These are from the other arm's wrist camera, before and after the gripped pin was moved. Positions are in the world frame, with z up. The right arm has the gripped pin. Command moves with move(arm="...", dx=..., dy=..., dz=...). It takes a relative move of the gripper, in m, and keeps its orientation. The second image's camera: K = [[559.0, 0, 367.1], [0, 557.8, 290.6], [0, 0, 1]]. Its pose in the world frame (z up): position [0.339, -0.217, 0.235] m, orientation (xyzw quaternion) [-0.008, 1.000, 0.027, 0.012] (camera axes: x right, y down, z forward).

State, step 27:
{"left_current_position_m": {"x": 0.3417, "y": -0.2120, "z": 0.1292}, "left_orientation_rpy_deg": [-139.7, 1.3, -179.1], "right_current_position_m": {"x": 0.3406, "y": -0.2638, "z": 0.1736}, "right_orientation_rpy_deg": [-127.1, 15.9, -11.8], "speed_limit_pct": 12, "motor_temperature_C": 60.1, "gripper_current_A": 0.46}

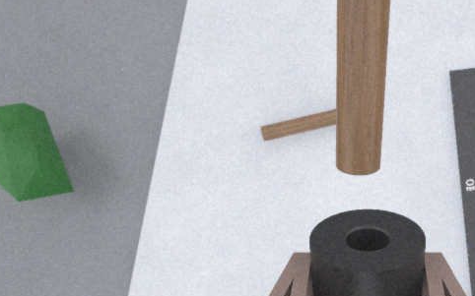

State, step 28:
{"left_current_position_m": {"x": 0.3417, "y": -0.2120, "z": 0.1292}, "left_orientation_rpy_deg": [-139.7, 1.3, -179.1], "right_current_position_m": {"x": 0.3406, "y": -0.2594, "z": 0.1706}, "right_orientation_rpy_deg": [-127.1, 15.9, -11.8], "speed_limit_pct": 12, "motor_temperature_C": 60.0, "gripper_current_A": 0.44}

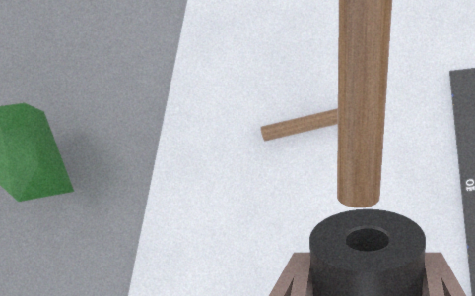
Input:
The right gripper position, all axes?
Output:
{"x": 0.3406, "y": -0.2594, "z": 0.1706}

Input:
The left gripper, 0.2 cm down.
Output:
move(arm="left", dx=0.0000, dy=0.0000, dz=-0.0020)
